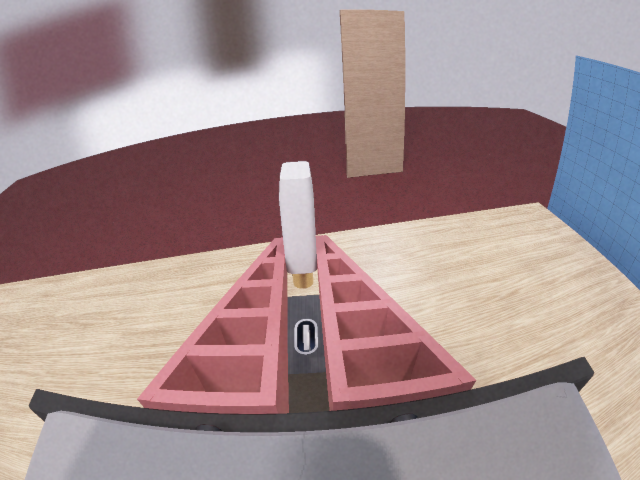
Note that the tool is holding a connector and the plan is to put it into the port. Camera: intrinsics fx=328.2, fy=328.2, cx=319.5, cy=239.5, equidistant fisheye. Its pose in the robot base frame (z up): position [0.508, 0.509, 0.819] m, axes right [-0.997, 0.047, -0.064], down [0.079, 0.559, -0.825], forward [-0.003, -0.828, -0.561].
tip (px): (303, 275)
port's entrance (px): (306, 335)
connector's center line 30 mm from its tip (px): (297, 197)
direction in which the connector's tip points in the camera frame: [0.04, 0.87, 0.49]
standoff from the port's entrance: 29.5 mm
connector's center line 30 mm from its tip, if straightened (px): (294, 200)
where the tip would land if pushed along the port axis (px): (309, 328)
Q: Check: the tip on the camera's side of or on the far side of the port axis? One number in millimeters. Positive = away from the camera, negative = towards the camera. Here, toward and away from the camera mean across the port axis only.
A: 3.9
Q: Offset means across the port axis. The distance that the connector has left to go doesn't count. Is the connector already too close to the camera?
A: No
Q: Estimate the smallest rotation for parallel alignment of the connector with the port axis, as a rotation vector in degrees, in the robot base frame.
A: [-5, 2, 0]
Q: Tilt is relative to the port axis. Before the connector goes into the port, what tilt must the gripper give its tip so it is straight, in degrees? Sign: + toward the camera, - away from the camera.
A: -5°
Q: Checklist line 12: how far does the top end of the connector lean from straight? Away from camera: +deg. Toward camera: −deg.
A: 5°
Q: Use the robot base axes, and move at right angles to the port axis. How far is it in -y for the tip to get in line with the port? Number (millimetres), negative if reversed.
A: -4.1
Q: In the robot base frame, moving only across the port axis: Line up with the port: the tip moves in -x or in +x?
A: +x
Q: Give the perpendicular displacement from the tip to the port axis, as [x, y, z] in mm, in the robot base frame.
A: [1.7, 4.1, 0.0]
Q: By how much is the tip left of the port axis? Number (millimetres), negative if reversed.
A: -2.0
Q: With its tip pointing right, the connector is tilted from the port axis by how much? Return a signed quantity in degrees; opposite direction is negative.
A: -2
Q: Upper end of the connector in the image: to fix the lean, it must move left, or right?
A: left
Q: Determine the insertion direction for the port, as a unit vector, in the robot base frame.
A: [0.00, 0.00, -1.00]
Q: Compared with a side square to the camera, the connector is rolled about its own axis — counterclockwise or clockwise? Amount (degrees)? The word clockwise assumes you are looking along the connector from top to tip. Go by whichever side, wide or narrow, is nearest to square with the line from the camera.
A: clockwise, 2°
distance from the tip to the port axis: 4.4 mm
